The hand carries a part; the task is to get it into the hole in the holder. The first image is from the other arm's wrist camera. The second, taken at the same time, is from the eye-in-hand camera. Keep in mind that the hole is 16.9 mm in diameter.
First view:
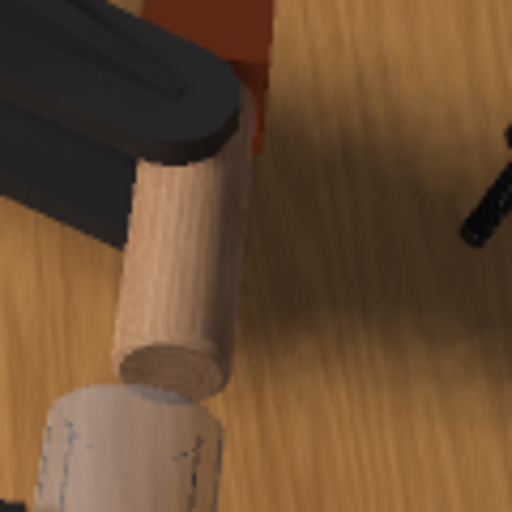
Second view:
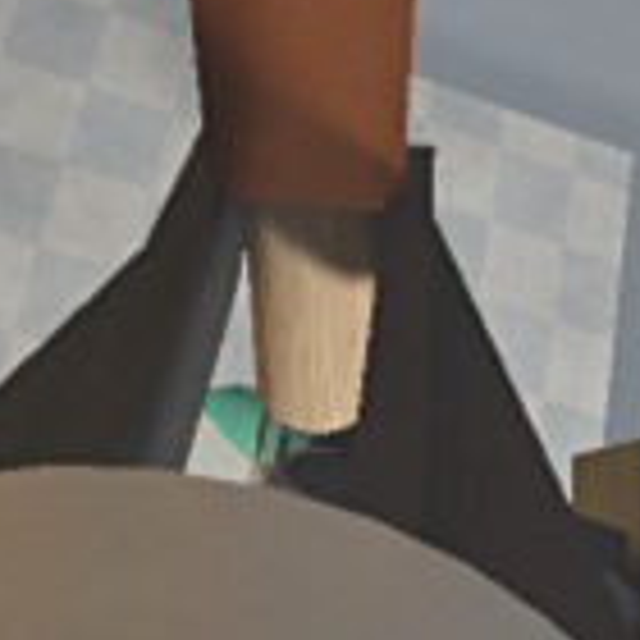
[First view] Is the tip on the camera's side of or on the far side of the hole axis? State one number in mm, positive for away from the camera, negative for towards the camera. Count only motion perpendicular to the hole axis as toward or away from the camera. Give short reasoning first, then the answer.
The first view: tip at [170, 375], hole at [136, 425]
The second view: tip at [318, 381], hole at [339, 445]
Let g be the gap along the axis, d the offset away from the first view's camera, and s the offset to the right in the first view
s ≈ 3.7 mm
In the first view it looks 7.3 mm out along the axis: 0.9 g - 0.44 d = 7.3
In the second view it looks -5.1 mm across the axis (right is positive): -0.98 d - 0.2 s = -5.1
Solving: g = 10.3 mm, d = 4.4 mm
So: +4.4
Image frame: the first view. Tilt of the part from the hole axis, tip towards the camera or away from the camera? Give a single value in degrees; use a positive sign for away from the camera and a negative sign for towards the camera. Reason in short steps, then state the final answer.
Tip at [170, 375]
50 mm back along its center line: [200, 110]
If it were straight, that would be at [204, 80]
The difference has a component of 28.1 px away from the camera
At about 4.41 px/mm, that's 28.1 / 4.41 = 6.4 mm
Its rear end leans asin(6.4 / 50) = 7° that way, so its tip points towards the camera
So: -7
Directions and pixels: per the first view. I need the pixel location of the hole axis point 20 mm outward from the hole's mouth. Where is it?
[153, 293]
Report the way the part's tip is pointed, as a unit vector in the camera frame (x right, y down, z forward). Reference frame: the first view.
[-0.09, 0.87, -0.48]
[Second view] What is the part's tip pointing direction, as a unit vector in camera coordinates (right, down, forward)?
[-0.03, 0.62, 0.78]
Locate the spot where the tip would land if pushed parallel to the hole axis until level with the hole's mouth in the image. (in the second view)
[309, 419]
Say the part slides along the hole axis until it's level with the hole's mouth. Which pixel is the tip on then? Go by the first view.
[162, 443]
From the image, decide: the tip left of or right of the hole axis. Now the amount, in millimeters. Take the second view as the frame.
Left, 5.0 mm
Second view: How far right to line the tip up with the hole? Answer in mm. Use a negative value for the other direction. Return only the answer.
+5.0
